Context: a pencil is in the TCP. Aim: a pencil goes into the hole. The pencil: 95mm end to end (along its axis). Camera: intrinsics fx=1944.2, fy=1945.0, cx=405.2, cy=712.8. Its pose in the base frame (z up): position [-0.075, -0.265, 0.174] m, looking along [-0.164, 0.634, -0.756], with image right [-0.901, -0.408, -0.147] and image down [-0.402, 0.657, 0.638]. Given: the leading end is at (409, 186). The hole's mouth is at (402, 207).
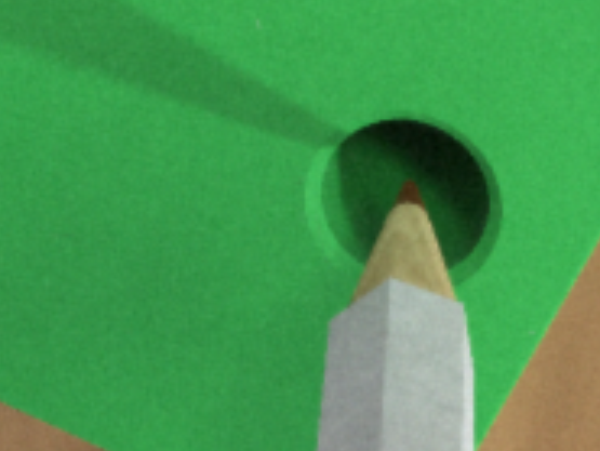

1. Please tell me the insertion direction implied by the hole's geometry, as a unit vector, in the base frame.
[0.00, 0.00, -1.00]
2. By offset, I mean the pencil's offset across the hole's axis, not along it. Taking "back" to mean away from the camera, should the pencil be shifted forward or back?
back
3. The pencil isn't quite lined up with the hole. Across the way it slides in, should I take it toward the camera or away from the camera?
away
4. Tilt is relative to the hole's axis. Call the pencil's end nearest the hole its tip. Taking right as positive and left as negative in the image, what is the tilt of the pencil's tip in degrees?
-7°
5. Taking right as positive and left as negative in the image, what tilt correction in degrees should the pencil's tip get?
7°
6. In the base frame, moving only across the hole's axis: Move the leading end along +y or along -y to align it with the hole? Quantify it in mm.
+y, 2.7 mm
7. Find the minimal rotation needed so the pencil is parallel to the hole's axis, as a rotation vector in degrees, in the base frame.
[-1, 7, 0]
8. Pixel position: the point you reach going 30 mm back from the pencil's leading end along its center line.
(399, 395)
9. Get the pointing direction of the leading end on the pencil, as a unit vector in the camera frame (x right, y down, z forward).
[0.02, -0.67, 0.75]
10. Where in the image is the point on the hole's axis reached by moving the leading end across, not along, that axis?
(399, 216)
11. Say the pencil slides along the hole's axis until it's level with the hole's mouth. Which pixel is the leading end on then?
(412, 176)
